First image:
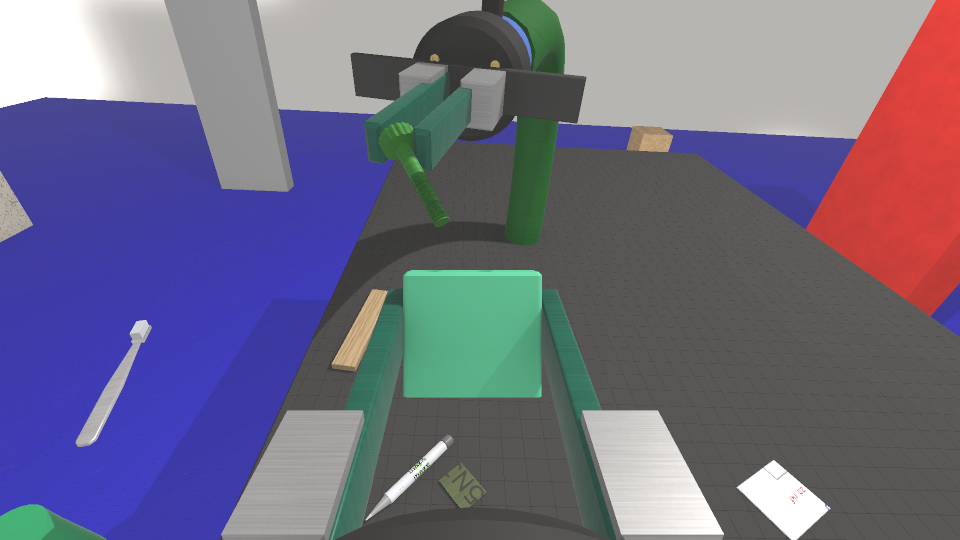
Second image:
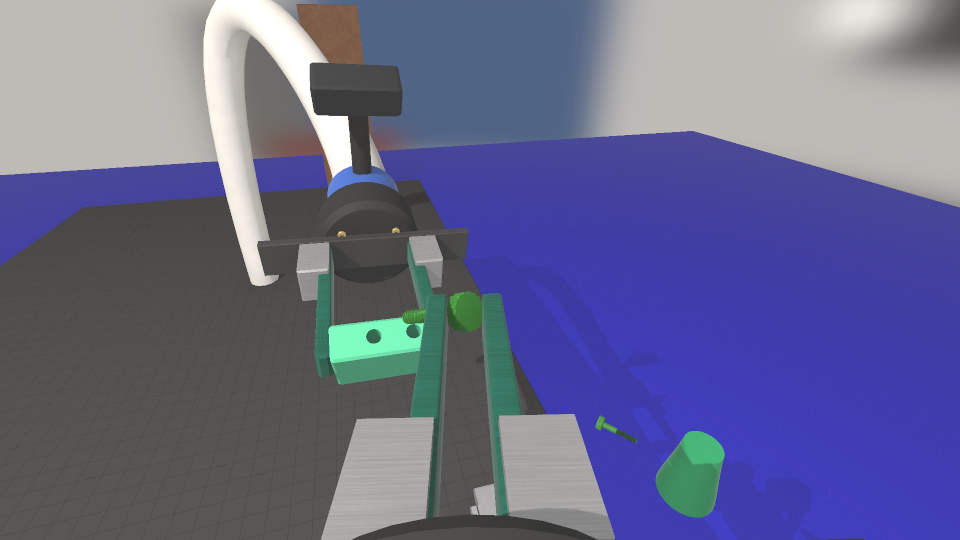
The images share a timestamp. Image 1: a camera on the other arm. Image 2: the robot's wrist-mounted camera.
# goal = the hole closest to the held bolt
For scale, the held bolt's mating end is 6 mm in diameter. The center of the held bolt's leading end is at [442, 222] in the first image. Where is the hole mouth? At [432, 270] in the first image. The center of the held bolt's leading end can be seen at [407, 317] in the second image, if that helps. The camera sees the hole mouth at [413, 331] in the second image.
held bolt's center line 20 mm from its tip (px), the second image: [435, 314]
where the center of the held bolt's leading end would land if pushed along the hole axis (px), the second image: [405, 330]
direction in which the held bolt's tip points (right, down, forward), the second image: [-0.66, 0.16, 0.73]

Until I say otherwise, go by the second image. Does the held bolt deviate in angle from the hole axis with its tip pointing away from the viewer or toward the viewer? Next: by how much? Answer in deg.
12.6° away

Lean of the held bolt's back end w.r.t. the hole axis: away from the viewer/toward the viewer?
toward
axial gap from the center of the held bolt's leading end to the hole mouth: 17.2 mm
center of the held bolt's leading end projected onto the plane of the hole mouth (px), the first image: [442, 270]
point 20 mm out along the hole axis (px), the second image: [416, 315]
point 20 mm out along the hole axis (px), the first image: [432, 214]

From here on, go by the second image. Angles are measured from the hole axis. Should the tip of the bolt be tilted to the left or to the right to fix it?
The tip should be tilted to the right.

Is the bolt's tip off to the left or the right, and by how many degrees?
The left, 32.1°
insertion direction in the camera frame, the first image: [0.00, 1.00, 0.02]
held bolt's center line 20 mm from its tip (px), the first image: [418, 178]

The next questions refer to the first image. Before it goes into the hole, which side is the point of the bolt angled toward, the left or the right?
It's angled toward the right.

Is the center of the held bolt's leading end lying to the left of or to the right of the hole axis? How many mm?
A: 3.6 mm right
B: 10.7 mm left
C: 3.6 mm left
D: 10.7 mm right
A

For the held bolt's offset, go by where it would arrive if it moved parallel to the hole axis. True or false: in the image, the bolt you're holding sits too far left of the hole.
False
